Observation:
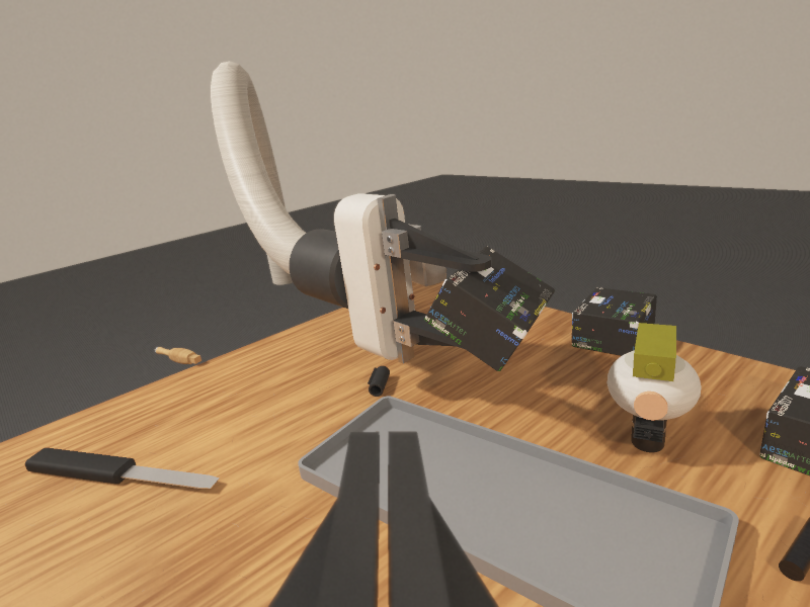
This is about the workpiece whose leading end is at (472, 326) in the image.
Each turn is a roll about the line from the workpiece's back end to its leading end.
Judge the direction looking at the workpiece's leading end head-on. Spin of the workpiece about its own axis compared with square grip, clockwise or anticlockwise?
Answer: clockwise
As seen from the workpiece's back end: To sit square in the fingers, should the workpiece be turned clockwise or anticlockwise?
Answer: clockwise
